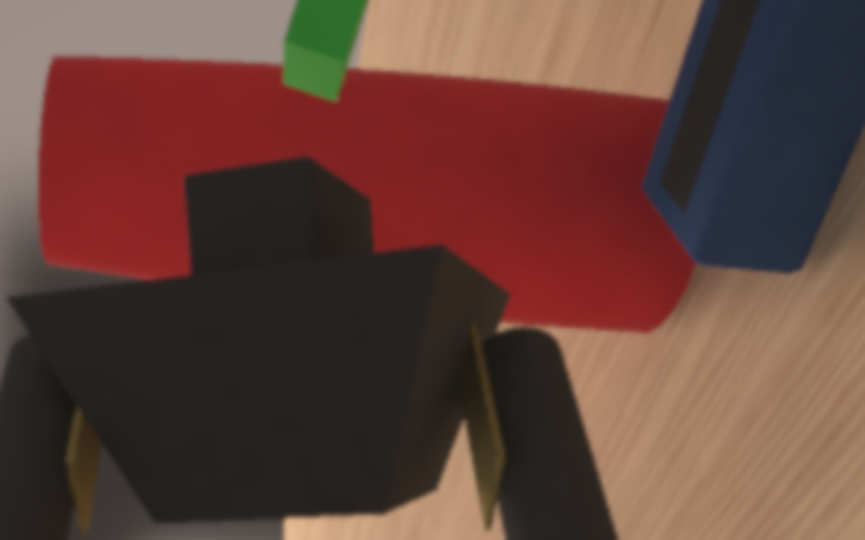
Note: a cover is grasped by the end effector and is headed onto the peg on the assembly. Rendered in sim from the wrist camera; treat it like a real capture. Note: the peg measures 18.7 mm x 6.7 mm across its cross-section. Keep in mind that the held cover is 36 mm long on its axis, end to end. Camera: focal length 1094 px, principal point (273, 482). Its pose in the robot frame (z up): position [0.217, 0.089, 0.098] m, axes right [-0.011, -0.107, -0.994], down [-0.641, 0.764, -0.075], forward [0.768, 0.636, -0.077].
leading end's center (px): (284, 187)
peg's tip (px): (311, 73)
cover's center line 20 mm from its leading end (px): (296, 365)
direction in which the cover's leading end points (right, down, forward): [-0.07, -1.00, -0.06]
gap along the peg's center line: 13.1 mm
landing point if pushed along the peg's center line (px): (321, 73)
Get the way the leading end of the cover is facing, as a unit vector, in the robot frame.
[0.60, -0.79, 0.15]
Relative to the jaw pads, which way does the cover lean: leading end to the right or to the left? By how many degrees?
4° left
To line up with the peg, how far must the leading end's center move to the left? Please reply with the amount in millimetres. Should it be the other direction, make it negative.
1.0
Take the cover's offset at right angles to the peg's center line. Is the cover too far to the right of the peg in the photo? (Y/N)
Y
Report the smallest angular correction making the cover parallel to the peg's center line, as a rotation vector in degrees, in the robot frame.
[18, 13, -5]
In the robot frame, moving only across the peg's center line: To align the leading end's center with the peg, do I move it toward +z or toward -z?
+z
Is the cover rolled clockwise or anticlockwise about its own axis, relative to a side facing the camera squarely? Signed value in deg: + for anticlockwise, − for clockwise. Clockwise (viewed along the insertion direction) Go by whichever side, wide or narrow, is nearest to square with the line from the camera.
17
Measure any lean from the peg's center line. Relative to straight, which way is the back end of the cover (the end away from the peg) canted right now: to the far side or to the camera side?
Camera side
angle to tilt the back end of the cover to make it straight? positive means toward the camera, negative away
-5°
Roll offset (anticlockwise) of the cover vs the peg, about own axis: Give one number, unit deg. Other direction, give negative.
19
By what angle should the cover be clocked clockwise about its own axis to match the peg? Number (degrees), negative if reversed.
19
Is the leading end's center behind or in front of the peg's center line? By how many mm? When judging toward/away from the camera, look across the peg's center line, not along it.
1.9 mm in front
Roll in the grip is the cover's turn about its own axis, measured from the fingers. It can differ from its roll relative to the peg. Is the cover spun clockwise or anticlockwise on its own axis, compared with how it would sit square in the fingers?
anticlockwise
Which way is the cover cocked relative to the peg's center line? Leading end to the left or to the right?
left
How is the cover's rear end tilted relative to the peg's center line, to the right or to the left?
right
